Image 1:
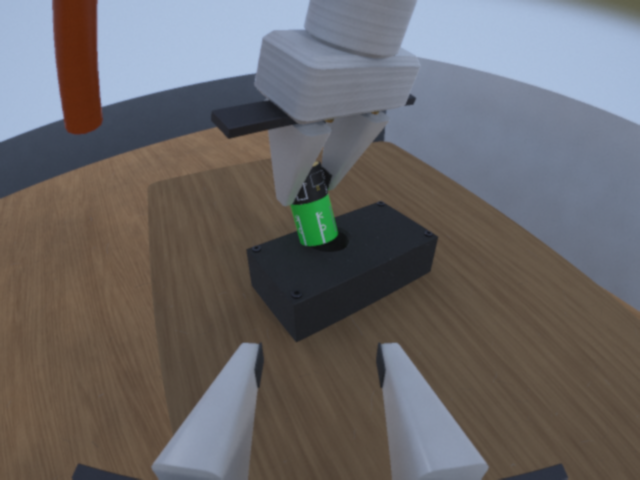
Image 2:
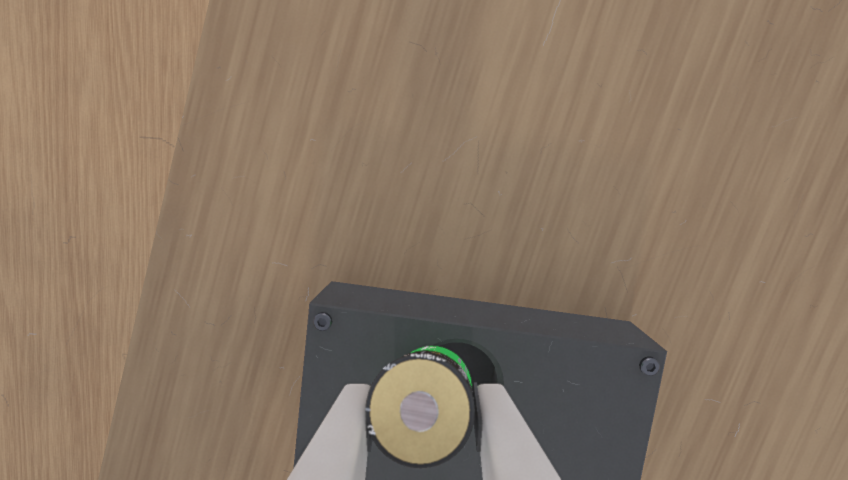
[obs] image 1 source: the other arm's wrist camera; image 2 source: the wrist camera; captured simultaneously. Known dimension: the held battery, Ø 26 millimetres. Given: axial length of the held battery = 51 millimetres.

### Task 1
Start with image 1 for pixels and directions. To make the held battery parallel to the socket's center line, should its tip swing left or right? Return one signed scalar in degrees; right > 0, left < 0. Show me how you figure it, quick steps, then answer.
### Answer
Tip at [319, 237]
30 mm back along its center line: [308, 196]
If it were straight, that would be at [319, 198]
The difference has a component of 11.0 px left
At about 1.56 px/mm, that's 11.0 / 1.56 = 7.1 mm
Its tail end leans asin(7.1 / 30) = 14° that way, so its tip points right
So: -14

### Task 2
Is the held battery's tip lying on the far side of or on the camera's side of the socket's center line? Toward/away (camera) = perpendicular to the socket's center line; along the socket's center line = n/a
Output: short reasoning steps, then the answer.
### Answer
Image 1: tip at [319, 237], socket at [328, 238]
Image 2: tip at [432, 385], socket at [457, 383]
Let g be the gap along the axis, d the offset away from image 1's camera, and s the offset to the right in image 1
s ≈ -6.7 mm
In image 1 it looks 0.3 mm out along the axis: 0.82 g + 0.57 d + 0.01 s = 0.3
In image 2 it looks 0.4 mm out along the axis: 0.41 g - 0.64 d + 0.65 s = 0.4
Solving: g = 3.9 mm, d = -4.9 mm
So: camera's side

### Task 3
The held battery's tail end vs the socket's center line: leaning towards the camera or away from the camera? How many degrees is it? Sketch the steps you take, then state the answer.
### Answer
If it were straight, the held battery would be seen about 55° from end-on
It's seen about 68° from end-on
Its tail end leans 68 - 55 = 13° away from the camera, so its tip points towards the camera
So: 13 deg away

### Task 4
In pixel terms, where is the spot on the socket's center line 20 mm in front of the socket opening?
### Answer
[329, 213]

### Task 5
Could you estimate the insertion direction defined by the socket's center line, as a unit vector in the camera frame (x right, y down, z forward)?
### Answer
[0.00, 0.82, 0.57]

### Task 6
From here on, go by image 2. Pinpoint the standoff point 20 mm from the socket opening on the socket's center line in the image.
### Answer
[458, 411]

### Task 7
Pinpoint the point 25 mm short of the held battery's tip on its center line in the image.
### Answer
[427, 395]

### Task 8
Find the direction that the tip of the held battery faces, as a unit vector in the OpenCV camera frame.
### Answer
[0.08, 0.17, 0.98]

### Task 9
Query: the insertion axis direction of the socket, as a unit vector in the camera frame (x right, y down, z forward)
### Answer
[0.04, -0.14, 0.99]

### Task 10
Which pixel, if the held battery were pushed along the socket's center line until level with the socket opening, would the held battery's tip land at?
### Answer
[432, 380]

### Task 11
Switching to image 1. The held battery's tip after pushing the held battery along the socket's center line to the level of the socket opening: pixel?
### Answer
[319, 242]
